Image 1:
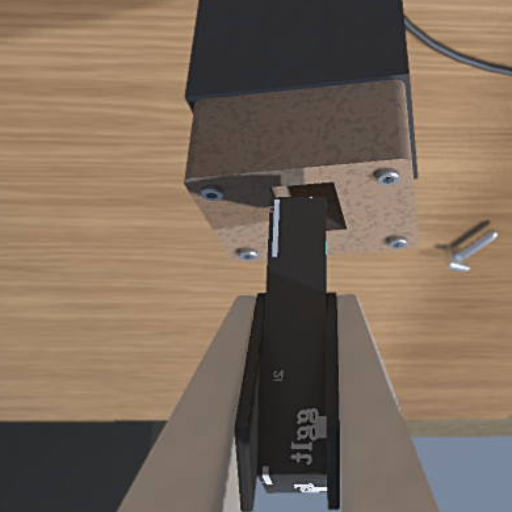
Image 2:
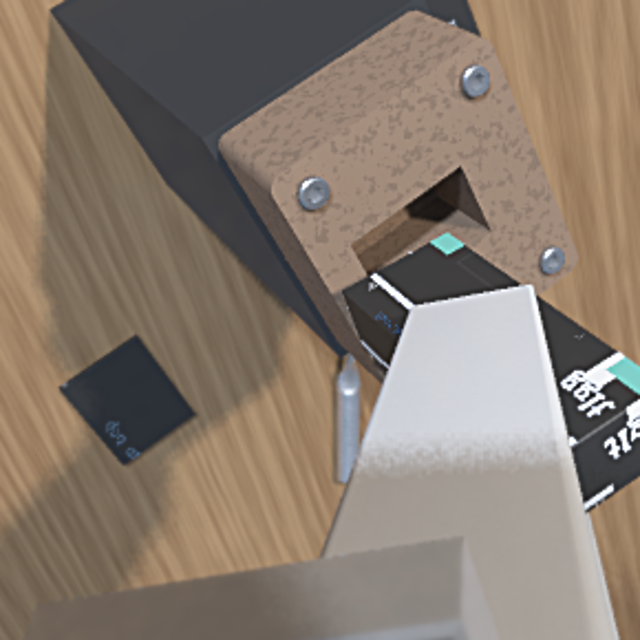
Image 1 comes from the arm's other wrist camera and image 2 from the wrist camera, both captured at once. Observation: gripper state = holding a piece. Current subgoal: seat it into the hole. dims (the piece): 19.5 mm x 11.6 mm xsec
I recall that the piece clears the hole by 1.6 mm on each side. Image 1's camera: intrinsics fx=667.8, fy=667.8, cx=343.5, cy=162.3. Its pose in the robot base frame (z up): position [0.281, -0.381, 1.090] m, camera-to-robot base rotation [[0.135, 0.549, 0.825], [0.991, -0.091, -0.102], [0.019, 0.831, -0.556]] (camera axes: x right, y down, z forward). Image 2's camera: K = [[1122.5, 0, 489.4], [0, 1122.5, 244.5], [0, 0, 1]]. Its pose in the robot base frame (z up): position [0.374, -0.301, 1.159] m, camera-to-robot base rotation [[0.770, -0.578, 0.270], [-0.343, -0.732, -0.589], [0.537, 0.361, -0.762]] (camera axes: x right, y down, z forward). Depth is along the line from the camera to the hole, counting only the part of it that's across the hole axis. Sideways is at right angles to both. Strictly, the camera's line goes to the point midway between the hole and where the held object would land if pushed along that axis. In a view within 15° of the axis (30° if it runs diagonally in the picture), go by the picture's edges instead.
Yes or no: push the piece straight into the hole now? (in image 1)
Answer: No. Turn the piece 9° counterclockwise, as seen from its rear end. Shift the piece 2 mm right and 9 mm farther from the camera. Then slide it straight in.
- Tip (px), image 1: (299, 219)
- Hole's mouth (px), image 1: (310, 209)
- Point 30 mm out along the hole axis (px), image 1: (308, 332)
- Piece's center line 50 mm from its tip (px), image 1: (295, 465)
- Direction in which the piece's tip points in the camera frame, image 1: [-0.02, -0.83, 0.56]
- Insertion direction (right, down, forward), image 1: [-0.02, -0.83, 0.56]
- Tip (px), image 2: (404, 289)
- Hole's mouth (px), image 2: (423, 238)
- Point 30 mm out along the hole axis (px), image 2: (525, 311)
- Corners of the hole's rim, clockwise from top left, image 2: (350, 245), (461, 165), (491, 231), (387, 309)
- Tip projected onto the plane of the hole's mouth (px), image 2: (383, 272)
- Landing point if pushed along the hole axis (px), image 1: (300, 190)
